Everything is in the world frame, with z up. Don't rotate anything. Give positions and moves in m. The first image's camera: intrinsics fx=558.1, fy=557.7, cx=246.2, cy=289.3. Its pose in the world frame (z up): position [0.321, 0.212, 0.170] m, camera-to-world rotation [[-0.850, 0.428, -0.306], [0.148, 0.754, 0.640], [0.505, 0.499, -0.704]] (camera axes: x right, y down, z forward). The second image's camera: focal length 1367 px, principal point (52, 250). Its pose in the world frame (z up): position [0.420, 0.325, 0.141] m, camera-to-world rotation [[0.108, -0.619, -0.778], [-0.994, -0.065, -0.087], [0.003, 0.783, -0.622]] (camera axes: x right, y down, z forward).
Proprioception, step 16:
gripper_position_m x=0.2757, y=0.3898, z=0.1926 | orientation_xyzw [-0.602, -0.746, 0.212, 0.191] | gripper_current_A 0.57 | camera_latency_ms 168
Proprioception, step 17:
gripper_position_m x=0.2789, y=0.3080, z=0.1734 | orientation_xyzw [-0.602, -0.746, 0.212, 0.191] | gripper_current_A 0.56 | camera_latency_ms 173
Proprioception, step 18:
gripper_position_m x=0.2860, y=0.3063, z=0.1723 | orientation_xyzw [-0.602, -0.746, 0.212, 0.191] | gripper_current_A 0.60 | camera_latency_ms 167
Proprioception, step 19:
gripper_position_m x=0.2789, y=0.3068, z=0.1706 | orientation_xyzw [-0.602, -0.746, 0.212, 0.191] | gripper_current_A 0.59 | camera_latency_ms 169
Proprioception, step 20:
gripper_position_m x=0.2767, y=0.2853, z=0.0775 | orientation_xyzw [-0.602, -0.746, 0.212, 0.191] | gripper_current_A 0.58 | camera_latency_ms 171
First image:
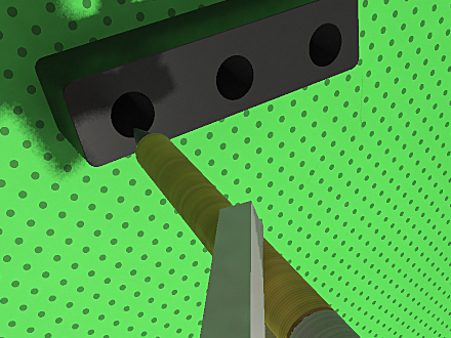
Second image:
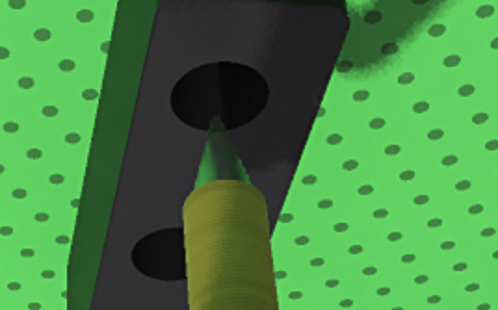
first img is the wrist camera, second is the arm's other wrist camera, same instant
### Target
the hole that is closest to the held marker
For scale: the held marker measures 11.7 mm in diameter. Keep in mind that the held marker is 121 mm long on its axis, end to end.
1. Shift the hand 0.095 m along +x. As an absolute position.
x=0.3717, y=0.2853, z=0.0775

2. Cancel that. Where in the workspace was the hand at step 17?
x=0.2789, y=0.3080, z=0.1734

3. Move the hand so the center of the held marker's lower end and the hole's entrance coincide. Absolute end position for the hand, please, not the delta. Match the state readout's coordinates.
x=0.2738, y=0.2836, z=0.0700
